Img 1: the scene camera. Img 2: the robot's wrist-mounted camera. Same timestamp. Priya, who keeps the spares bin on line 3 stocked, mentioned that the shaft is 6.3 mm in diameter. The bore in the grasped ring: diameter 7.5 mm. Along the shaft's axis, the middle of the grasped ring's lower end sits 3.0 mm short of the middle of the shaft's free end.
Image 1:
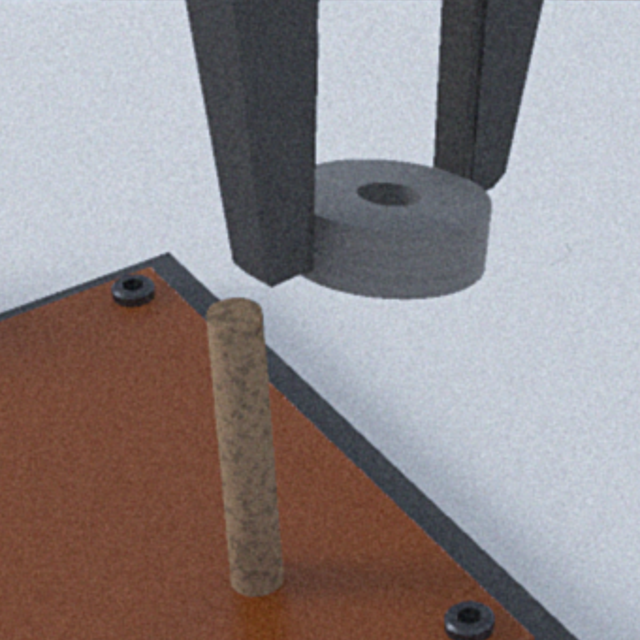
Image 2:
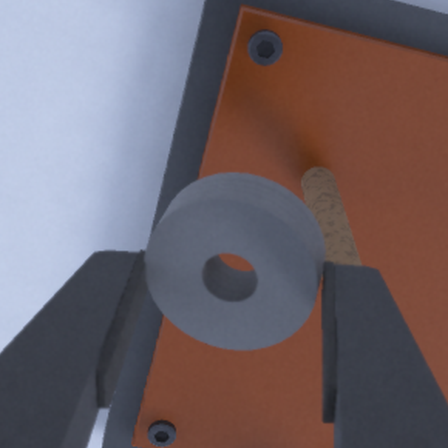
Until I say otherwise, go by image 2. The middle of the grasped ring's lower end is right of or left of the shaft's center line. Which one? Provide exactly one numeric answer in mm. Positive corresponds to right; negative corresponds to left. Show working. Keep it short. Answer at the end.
Leading end at (242, 247), shaft at (346, 288)
Gap along the axis ≈ 3.0 mm
Pushed straight on, it lands at (241, 238)
Its miss has a component of 94.4 px left
Scale that way ≈ 6.97 px/mm
Offset = 94.4 / 6.97 = 13.5 mm
Answer: -13.5
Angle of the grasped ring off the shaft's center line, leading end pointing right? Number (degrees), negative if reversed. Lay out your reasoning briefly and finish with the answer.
Leading end at (242, 247)
10 mm back along its center line: (226, 285)
If it were straight, that would be at (245, 282)
The difference has a component of 19.2 px left
At about 7.74 px/mm, that's 19.2 / 7.74 = 2.5 mm
Its rear end leans asin(2.5 / 10) = 14° that way, so its leading end points right
Answer: 14
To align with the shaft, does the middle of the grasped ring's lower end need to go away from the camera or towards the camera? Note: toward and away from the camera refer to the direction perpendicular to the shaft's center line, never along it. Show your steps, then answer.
Image 2: leading end at (242, 247), shaft at (346, 288)
Image 1: leading end at (383, 260), shaft at (234, 313)
Let g be the gap along the axis, d the offset away from image 2's camera, and s the offset to the right in image 2
s ≈ -13.6 mm
In image 2 it looks -9.1 mm out along the axis: 0.51 g + 0.86 d + 0.08 s = -9.1
In image 1 it looks 4.5 mm out along the axis: 0.82 g + 0.36 d - 0.45 s = 4.5
Solving: g = 2.9 mm, d = -11.0 mm
Answer: Away
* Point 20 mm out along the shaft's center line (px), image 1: (221, 162)
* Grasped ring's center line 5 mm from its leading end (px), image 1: (387, 219)
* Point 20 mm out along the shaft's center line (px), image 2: (367, 365)
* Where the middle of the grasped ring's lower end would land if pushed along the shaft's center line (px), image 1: (384, 281)
